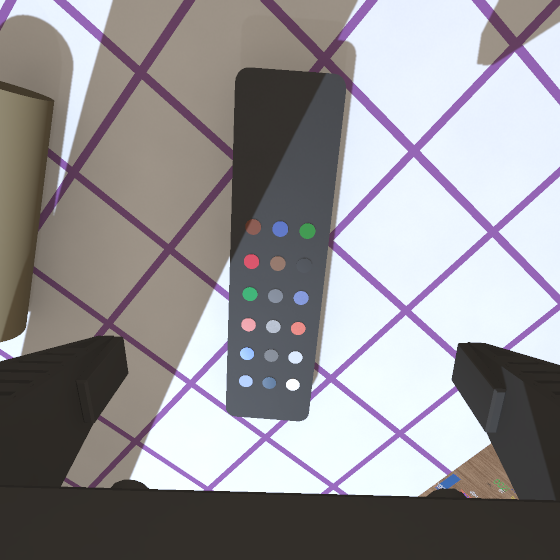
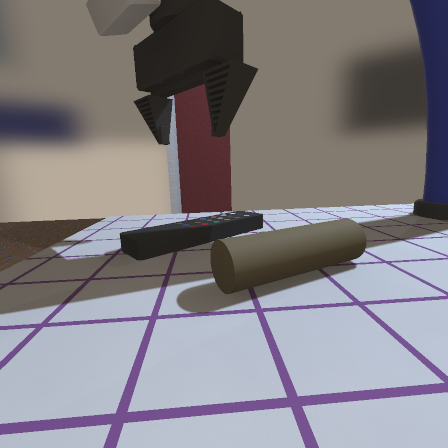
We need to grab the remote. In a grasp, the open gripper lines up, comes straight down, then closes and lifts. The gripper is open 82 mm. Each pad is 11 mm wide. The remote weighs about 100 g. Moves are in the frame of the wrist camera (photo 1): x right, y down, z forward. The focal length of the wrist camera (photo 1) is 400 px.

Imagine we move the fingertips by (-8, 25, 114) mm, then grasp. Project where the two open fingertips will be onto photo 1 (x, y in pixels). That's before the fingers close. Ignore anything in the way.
(192, 362) and (346, 365)

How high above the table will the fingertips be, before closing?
6 mm

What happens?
It's held firmly, and lifts cleanly.
